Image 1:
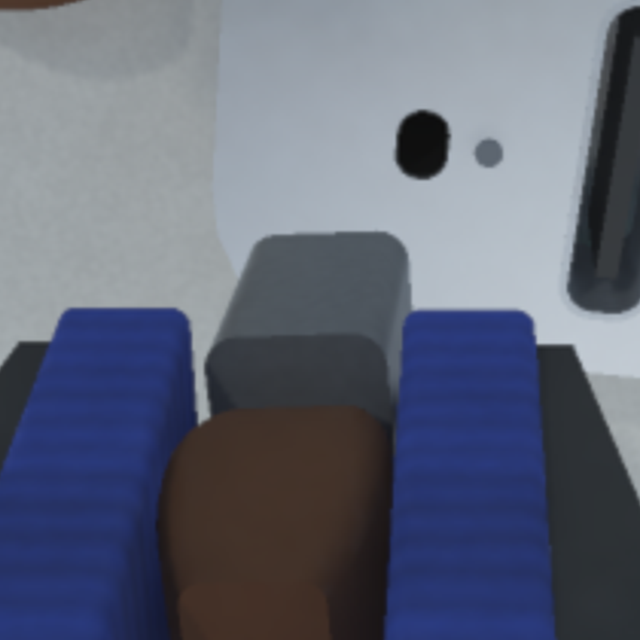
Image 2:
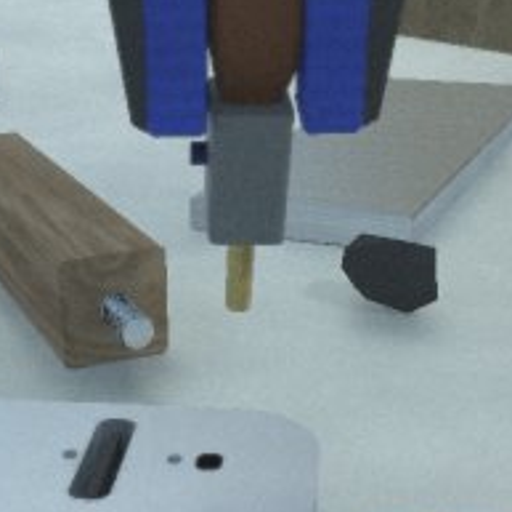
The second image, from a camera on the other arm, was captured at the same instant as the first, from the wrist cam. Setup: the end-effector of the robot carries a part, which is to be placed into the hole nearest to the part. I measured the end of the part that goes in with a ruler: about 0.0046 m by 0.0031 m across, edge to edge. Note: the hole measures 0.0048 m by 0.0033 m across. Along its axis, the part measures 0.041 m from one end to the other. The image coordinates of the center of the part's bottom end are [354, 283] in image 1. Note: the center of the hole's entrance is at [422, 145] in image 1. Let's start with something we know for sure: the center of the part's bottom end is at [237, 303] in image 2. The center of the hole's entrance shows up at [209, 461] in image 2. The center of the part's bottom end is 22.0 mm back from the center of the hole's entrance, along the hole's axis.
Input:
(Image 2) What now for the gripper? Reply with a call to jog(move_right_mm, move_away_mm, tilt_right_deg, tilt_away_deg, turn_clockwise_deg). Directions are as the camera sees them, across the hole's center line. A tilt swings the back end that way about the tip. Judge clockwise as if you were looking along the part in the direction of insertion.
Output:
jog(-3.7, 0.4, -3, 6, 10)
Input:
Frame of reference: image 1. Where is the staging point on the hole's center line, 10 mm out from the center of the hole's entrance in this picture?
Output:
[419, 205]
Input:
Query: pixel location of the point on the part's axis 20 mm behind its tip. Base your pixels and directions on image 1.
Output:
[317, 426]
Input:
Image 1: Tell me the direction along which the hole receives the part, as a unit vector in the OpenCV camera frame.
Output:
[0.00, -0.51, 0.86]
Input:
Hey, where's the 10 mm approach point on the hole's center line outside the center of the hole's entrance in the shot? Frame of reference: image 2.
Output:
[208, 392]
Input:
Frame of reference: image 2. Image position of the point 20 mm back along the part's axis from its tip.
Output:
[247, 139]
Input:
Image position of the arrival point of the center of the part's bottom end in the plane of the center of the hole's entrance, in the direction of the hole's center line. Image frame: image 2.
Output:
[236, 463]
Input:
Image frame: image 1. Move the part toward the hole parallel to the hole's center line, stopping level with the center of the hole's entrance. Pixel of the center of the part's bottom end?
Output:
[370, 139]
